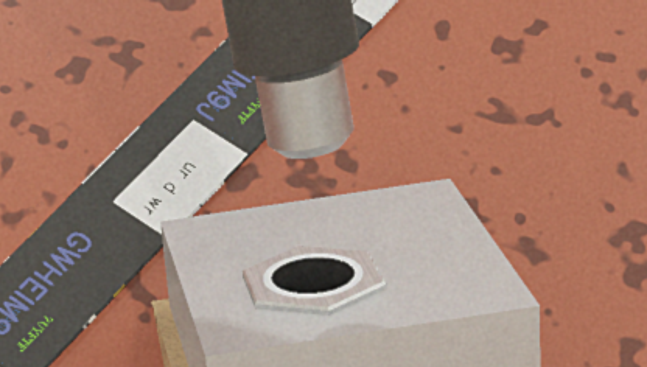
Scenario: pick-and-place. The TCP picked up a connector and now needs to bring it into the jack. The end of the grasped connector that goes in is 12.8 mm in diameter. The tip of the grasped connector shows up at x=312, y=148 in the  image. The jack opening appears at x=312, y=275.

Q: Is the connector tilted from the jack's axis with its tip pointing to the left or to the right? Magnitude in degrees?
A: Right, 6°
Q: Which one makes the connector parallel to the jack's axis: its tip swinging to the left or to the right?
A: Left
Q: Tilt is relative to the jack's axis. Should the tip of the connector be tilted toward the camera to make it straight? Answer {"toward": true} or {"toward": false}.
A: {"toward": false}
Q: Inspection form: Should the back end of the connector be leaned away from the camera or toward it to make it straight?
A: The back end should be leaned 5° toward the camera.
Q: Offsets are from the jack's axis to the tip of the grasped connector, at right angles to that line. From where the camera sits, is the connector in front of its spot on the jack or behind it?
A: in front
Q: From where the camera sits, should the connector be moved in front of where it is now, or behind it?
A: behind
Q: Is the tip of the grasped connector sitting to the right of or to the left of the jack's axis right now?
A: Right
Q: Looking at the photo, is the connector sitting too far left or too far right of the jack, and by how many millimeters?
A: Too far right, 1 mm
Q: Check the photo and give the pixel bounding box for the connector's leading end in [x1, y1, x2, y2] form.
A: [282, 137, 342, 158]
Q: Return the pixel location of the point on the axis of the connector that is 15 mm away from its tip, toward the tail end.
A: x=295, y=49
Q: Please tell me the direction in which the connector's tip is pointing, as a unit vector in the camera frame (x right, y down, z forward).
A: [0.21, 0.90, 0.39]
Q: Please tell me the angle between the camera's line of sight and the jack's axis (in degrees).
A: 64°
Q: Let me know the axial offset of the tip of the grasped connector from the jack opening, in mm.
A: 25 mm
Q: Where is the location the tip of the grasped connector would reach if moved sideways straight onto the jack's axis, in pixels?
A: x=302, y=128
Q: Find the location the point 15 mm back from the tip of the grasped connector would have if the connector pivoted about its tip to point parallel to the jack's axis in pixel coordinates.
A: x=306, y=50
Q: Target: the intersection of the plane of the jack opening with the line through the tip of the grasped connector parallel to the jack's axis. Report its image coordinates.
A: x=322, y=298
